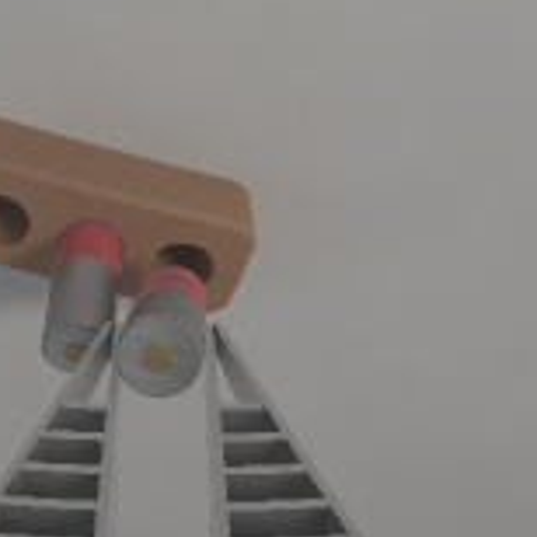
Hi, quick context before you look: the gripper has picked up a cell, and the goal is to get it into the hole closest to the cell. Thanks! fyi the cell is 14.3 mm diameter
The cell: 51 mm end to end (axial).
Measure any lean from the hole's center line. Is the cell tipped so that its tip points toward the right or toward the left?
Its tip points toward the right.

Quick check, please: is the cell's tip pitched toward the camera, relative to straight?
No

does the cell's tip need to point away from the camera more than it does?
no

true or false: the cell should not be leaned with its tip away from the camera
true

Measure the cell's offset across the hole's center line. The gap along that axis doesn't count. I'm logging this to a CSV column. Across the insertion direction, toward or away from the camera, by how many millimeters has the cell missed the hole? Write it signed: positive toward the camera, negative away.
2.6

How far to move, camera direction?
2.6 mm away from the camera.

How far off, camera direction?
2.6 mm too close to the camera.

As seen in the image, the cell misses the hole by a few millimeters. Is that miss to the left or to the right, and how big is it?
To the left, 1.9 mm
